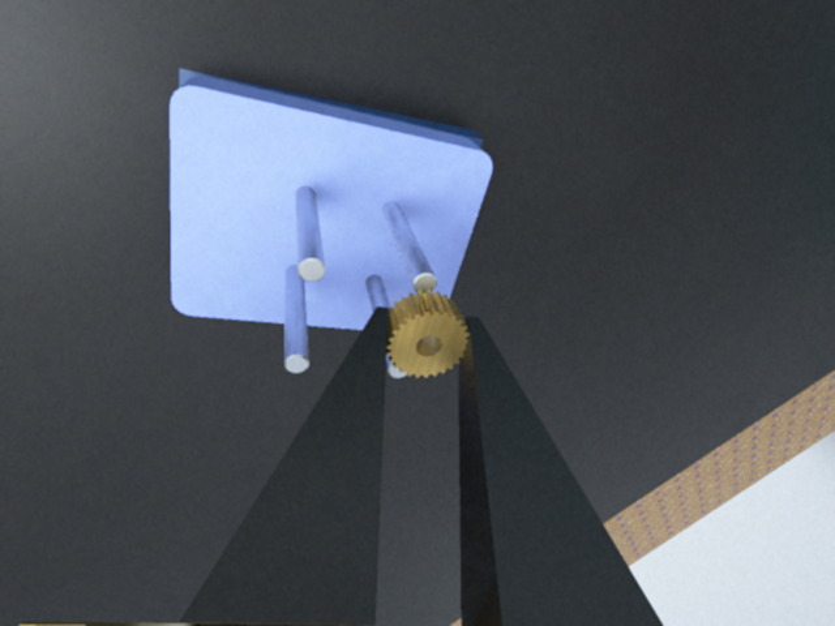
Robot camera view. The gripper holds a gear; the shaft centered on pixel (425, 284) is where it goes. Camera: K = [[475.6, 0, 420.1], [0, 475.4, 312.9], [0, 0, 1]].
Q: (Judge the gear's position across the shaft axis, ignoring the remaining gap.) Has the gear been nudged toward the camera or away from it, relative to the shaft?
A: Away from it
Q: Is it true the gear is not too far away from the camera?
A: No
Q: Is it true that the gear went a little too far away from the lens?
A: Yes
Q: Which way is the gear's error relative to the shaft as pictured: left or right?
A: Left
